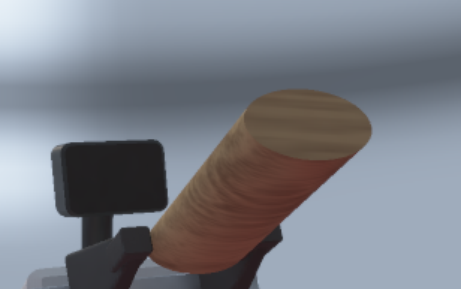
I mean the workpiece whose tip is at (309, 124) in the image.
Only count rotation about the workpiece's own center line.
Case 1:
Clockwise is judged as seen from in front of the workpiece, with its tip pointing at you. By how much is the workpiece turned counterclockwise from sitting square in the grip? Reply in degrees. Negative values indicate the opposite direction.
-5
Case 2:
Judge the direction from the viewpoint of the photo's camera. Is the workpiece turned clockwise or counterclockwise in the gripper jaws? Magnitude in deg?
5 degrees clockwise
